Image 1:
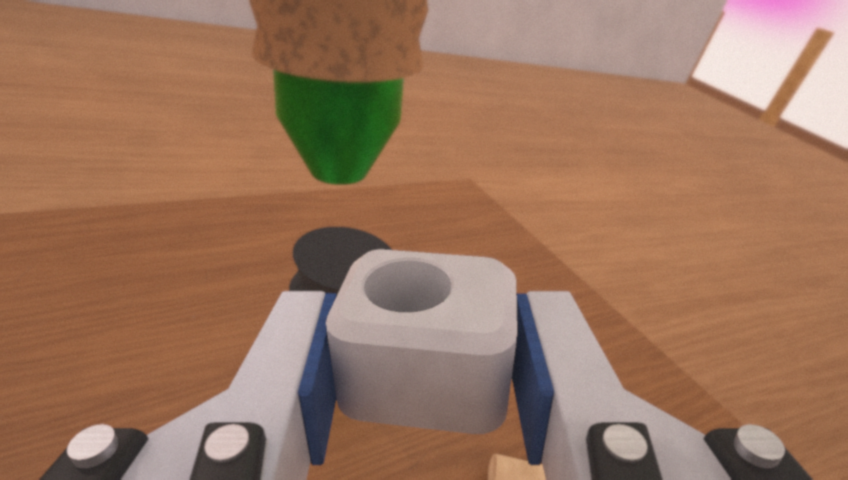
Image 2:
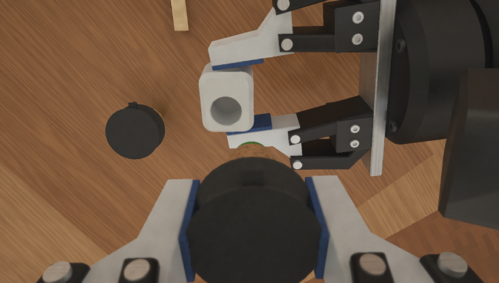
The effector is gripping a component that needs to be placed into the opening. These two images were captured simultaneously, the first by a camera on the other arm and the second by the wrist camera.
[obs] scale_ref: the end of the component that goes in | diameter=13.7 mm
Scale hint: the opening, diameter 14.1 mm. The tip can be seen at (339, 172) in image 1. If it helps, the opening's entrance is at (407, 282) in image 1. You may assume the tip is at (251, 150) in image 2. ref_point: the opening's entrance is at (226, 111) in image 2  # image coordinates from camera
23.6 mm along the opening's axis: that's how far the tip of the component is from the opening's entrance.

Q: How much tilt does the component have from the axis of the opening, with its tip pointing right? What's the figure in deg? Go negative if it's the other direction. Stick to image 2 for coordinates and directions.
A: 0

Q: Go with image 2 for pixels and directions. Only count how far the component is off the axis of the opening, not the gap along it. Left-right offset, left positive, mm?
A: -11.4 mm

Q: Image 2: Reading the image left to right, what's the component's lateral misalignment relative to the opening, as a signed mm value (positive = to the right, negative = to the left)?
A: +11.4 mm

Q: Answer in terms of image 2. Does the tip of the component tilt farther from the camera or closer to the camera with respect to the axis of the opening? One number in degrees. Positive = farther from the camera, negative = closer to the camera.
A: 6

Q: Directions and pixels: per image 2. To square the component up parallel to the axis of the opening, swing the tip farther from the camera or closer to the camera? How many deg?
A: closer, 6°

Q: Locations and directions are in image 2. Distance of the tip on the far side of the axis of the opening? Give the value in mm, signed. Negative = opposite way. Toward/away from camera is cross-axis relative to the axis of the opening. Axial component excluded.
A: 5.0
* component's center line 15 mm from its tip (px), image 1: (340, 40)
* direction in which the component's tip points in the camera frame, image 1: [-0.10, 0.84, 0.54]
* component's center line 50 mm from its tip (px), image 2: (253, 240)
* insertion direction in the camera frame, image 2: [-0.01, -0.50, 0.87]
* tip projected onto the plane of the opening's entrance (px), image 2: (250, 123)
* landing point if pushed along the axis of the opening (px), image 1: (354, 324)

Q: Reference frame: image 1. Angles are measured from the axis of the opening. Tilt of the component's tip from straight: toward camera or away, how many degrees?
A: Away, 2°

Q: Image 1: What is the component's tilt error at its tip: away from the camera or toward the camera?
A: The tip is off by 2° away from the camera.
